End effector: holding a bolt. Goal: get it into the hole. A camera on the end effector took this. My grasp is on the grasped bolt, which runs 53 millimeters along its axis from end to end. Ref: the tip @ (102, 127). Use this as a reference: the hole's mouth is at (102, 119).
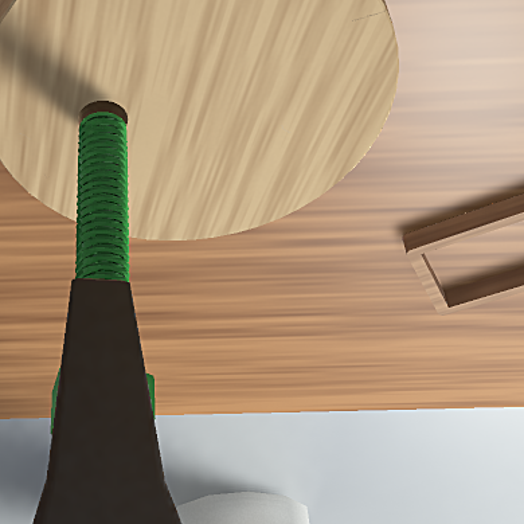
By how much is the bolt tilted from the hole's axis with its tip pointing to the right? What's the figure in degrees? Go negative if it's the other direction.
0
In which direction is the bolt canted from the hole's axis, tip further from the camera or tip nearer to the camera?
nearer
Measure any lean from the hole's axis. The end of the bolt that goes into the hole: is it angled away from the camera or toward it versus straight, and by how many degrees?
Toward the camera, 3°
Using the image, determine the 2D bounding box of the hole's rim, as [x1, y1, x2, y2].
[77, 100, 127, 138]
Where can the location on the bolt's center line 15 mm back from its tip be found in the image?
(102, 199)
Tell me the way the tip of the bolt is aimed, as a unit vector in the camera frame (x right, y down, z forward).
[0.00, -0.84, 0.54]
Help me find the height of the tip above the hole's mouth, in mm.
1.8 mm
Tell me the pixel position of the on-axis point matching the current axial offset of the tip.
(102, 127)
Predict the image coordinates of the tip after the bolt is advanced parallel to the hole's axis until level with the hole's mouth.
(102, 120)
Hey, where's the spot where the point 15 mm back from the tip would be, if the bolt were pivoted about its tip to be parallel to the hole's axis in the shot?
(103, 196)
